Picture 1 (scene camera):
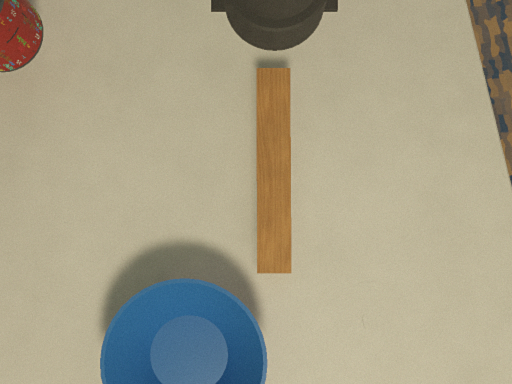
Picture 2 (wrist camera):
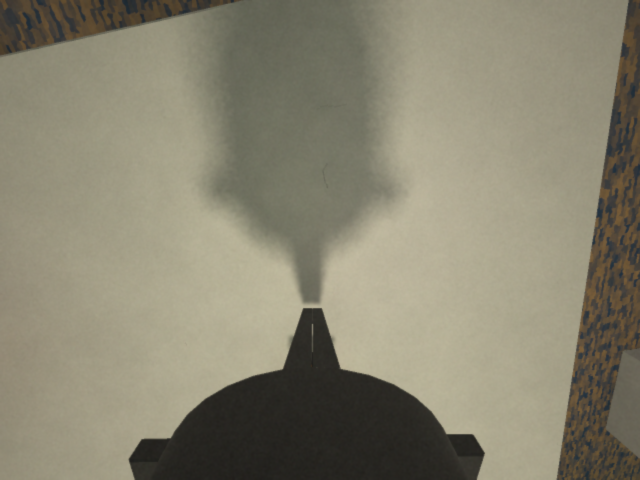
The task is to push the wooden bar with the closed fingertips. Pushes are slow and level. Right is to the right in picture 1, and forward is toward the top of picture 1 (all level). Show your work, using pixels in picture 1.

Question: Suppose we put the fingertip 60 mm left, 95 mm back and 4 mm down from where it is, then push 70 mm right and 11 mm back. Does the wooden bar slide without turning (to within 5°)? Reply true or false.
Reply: Center of mass: (273, 170)
Path: (207, 134) to (283, 146)
Looking along the push, its line passes 24 mm left of the center of mass.
Pushing on the left turns it clockwise.
Answer: false
